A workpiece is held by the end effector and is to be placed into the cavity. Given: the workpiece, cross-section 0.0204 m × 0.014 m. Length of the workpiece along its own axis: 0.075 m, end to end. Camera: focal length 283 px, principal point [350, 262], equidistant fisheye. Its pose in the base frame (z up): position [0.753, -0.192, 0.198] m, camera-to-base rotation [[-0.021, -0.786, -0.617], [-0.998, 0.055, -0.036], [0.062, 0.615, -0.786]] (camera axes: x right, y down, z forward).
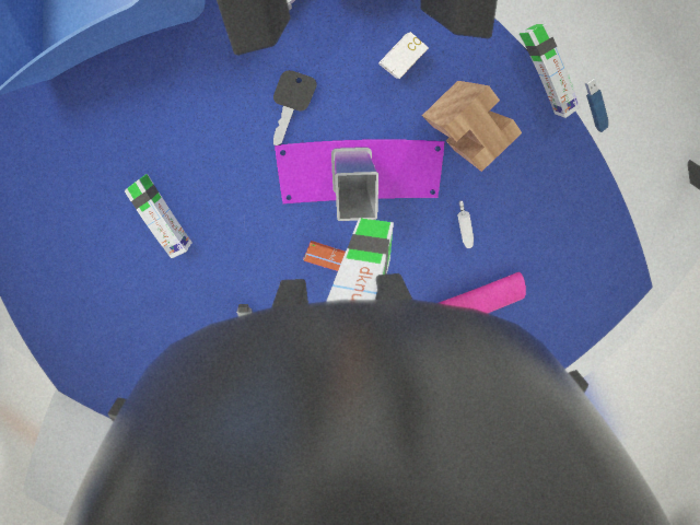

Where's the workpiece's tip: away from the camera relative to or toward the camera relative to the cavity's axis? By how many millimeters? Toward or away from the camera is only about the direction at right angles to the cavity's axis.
Toward, 1.7 mm
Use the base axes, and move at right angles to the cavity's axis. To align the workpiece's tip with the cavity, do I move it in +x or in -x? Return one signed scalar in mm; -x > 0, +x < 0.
2.6
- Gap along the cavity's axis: 47.4 mm
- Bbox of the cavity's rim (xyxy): [337, 174, 376, 219]
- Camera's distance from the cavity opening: 16.3 cm
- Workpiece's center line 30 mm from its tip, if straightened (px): [387, 286]
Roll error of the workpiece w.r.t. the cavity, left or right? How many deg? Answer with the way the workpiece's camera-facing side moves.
0°
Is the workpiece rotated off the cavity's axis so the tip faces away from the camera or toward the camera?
Toward
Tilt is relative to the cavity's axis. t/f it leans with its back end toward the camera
false
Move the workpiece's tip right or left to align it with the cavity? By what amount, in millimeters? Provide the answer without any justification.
Left, 4.4 mm
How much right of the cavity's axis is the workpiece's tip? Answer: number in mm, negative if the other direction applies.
4.4
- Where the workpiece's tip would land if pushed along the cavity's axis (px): [364, 192]
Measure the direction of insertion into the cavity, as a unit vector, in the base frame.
[0.00, 0.00, -1.00]
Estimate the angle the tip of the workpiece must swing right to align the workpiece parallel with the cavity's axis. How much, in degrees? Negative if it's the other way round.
-19
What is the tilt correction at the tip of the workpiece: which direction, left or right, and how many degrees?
Left, 19°
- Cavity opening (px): [357, 197]
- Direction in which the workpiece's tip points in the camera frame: [0.25, -0.69, 0.68]
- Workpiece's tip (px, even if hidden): [375, 238]
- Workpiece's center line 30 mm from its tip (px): [359, 292]
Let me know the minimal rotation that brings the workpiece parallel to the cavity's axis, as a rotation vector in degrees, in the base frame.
[18, 7, 0]
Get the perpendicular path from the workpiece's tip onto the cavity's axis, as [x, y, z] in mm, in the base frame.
[-2.6, 4.0, 0.0]
